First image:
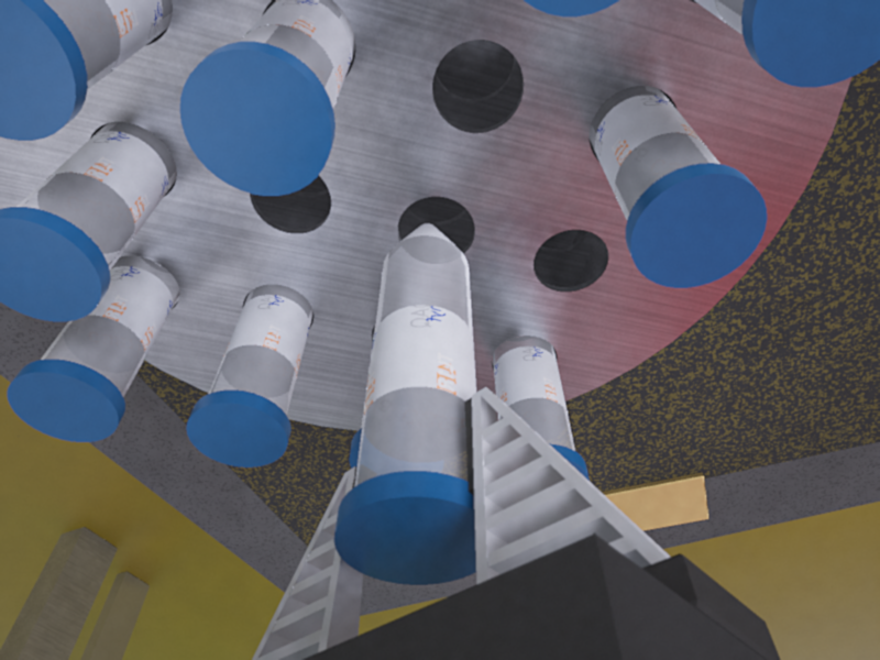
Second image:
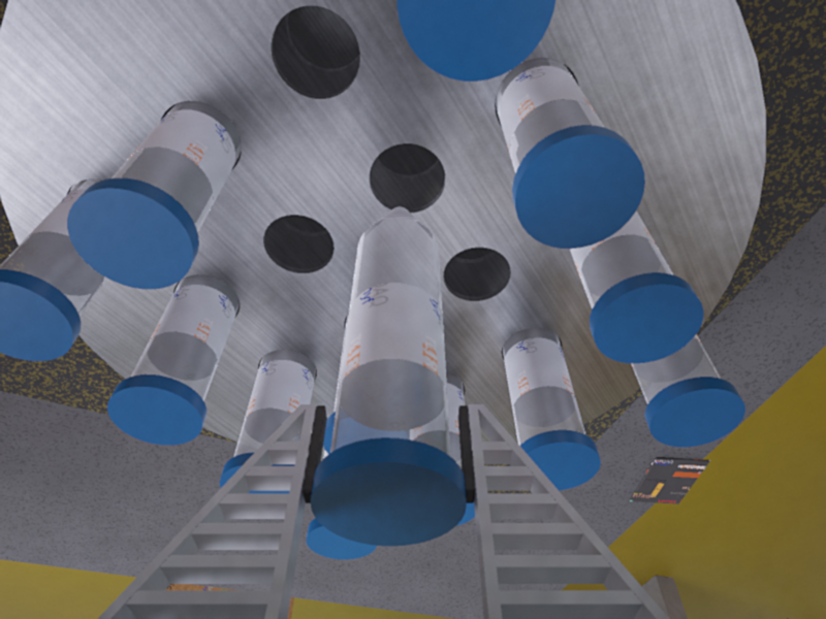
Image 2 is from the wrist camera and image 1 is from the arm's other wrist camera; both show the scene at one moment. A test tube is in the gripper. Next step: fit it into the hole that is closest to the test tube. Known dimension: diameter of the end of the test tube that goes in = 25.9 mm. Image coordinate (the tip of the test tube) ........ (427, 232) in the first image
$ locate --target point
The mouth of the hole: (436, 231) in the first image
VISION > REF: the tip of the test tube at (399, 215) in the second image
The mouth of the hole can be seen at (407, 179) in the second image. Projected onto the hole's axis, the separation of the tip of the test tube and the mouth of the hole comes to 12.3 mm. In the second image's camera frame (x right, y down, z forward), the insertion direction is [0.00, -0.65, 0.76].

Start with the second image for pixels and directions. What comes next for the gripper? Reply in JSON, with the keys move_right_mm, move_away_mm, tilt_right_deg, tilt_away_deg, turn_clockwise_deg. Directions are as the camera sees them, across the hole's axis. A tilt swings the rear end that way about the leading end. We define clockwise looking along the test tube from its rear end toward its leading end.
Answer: {"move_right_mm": 2.4, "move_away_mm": -7.3, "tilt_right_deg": 0, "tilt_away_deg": 0, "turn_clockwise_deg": 0}
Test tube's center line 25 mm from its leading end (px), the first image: (425, 275)
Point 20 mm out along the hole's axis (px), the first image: (435, 263)
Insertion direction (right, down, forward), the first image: [0.00, -0.65, 0.76]
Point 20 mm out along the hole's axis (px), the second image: (406, 208)
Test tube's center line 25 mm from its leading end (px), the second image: (398, 255)
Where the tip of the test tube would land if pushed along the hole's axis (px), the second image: (400, 197)
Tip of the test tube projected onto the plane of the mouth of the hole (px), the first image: (427, 213)
